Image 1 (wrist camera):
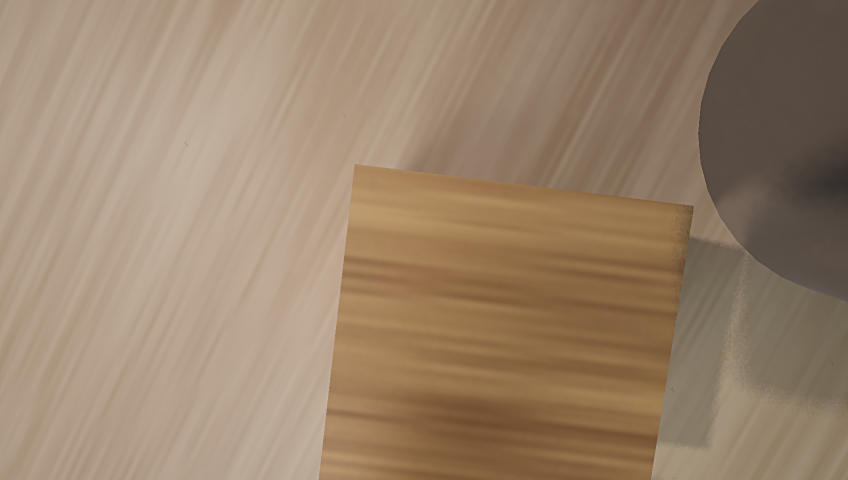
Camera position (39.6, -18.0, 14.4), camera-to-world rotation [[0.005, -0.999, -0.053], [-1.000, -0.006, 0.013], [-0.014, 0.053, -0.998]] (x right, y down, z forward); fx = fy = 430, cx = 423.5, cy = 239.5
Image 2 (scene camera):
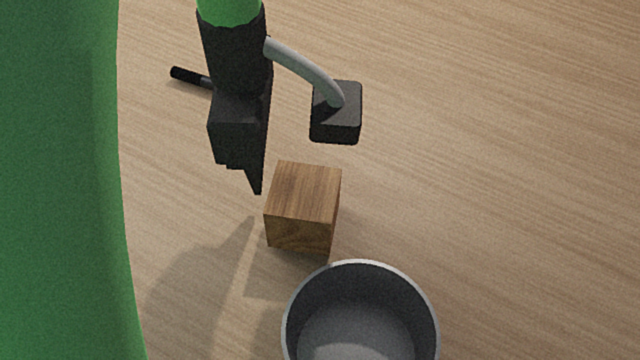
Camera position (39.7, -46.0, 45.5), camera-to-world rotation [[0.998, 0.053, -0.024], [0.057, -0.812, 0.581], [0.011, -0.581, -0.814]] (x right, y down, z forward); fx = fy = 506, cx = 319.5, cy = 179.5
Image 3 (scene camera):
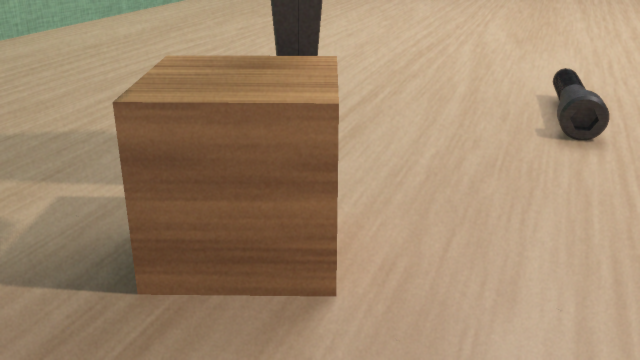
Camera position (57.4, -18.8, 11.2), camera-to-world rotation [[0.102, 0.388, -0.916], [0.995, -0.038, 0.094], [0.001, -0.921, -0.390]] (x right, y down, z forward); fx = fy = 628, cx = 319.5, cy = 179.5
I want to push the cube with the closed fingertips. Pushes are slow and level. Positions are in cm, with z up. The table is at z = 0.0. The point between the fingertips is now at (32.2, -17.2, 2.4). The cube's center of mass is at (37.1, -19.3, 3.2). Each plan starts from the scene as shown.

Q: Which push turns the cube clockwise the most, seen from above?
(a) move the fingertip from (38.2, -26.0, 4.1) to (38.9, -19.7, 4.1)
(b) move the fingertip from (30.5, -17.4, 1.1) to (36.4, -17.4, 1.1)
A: (b)

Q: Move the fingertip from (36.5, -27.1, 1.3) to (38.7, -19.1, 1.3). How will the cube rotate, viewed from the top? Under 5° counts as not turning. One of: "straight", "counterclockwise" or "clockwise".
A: counterclockwise

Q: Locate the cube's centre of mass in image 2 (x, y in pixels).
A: (304, 208)

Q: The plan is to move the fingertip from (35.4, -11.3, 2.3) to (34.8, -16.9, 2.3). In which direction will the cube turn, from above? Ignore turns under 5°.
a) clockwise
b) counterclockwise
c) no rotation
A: b

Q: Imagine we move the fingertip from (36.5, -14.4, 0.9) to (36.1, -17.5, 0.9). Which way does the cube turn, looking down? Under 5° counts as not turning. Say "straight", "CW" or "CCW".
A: CCW

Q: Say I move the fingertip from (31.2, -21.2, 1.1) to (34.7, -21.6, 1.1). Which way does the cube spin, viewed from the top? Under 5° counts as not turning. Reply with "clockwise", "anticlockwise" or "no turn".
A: anticlockwise

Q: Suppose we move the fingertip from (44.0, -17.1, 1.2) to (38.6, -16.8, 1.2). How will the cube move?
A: It slides, and turns counterclockwise by about 25° (seen from above).

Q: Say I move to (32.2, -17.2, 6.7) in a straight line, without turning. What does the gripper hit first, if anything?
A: Nothing
